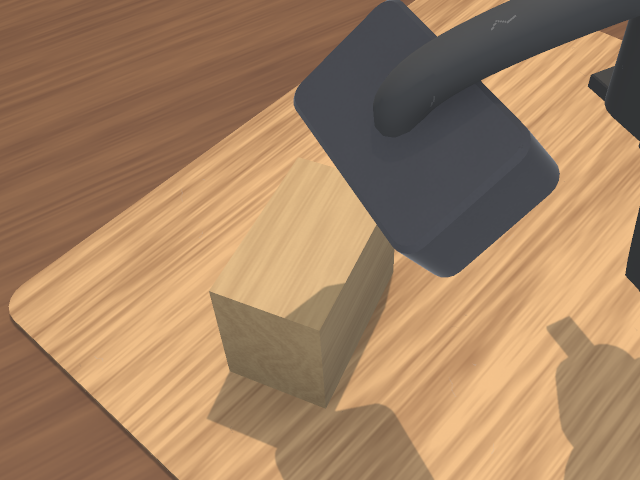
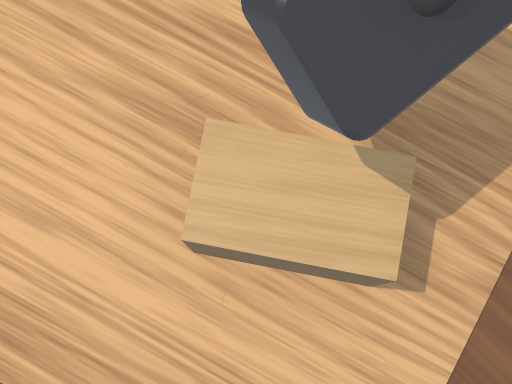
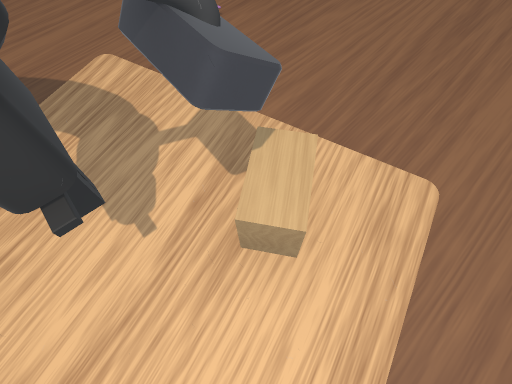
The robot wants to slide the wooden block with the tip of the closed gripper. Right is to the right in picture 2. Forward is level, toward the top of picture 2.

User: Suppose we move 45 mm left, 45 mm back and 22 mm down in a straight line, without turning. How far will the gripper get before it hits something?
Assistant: All the way
